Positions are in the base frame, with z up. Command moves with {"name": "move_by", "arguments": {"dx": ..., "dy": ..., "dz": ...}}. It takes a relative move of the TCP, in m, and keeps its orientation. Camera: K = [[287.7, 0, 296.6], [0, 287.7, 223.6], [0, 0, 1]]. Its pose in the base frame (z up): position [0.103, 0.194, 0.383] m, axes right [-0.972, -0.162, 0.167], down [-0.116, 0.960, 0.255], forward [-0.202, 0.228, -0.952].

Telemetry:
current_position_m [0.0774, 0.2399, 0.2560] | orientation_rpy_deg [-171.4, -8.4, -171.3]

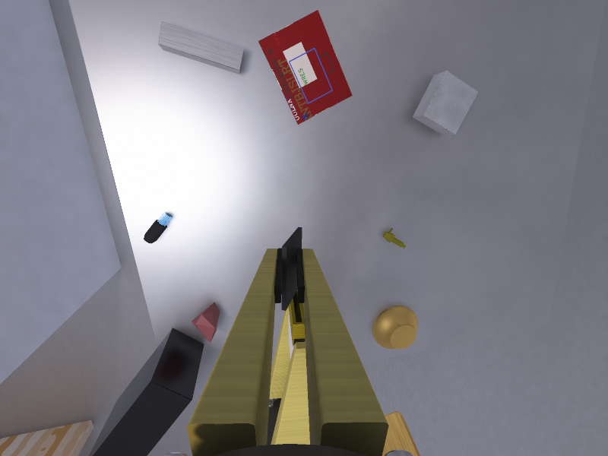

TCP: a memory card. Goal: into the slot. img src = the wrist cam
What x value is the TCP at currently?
0.0774
